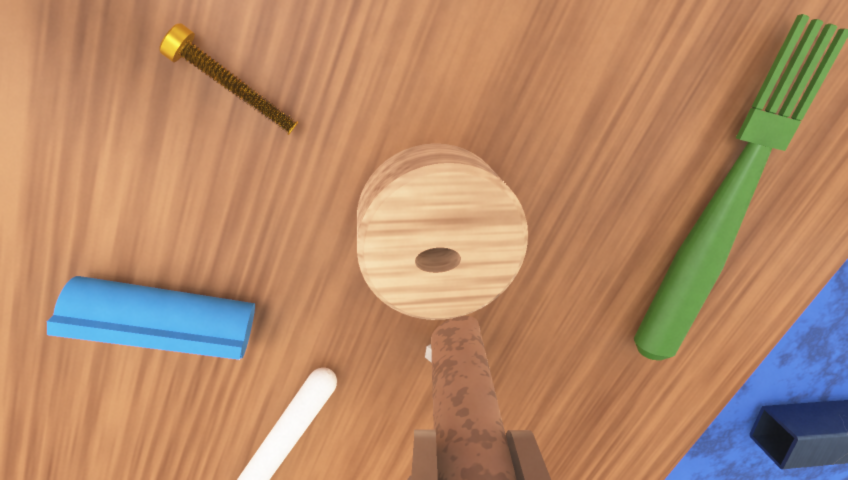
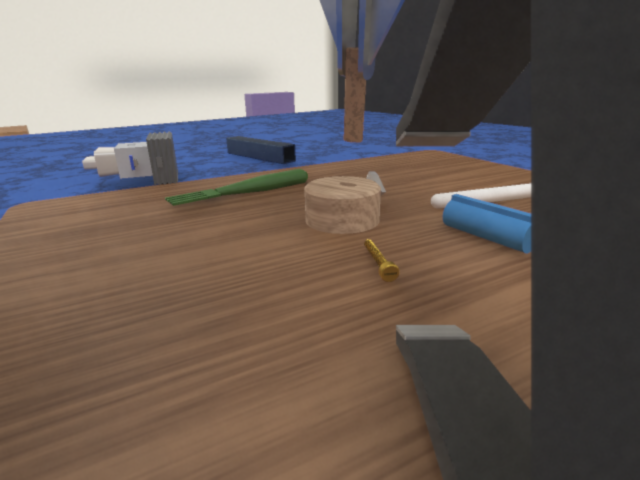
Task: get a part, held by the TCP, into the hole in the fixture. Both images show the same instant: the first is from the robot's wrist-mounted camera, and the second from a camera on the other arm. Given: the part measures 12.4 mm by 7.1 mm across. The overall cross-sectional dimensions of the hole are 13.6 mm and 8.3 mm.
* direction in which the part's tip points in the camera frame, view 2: [0.00, 0.83, 0.55]
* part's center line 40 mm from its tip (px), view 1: (470, 450)

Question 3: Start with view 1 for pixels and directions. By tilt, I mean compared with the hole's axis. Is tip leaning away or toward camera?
away

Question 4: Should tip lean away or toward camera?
toward

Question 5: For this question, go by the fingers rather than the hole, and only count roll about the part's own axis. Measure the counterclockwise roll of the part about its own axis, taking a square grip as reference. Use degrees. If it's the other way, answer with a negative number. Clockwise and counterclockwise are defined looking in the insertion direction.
29
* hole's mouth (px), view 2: (347, 184)
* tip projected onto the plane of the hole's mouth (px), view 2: (352, 182)
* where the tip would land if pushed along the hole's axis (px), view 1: (436, 275)

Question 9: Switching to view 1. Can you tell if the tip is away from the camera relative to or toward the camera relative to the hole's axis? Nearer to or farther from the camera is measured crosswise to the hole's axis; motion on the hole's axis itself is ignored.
away

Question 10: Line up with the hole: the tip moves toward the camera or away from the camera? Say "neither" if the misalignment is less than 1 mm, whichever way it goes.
toward

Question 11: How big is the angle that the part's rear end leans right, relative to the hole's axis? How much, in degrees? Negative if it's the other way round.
-5

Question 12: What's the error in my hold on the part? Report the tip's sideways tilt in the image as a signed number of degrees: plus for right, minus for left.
5°
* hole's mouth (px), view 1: (438, 260)
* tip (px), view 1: (454, 331)
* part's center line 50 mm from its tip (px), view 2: (356, 57)

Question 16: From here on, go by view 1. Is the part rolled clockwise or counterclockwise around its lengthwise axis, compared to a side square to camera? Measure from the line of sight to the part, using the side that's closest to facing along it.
counterclockwise
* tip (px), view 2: (353, 140)

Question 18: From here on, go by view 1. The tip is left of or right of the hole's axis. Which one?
left
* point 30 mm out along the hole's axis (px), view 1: (458, 318)
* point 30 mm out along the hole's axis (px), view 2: (348, 138)

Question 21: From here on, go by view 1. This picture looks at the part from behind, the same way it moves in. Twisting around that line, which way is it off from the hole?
Counterclockwise.

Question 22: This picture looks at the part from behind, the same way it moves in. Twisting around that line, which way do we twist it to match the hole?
Clockwise.
